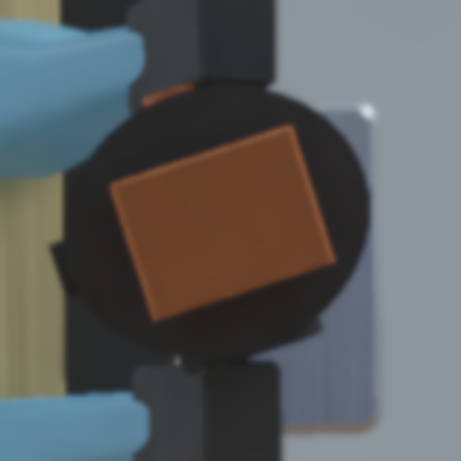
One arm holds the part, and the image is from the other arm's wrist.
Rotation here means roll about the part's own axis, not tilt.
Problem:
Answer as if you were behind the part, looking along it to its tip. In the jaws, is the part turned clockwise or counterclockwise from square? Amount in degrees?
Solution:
clockwise, 17 degrees
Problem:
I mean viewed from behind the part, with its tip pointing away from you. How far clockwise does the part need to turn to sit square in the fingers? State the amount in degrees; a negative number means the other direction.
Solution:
-17
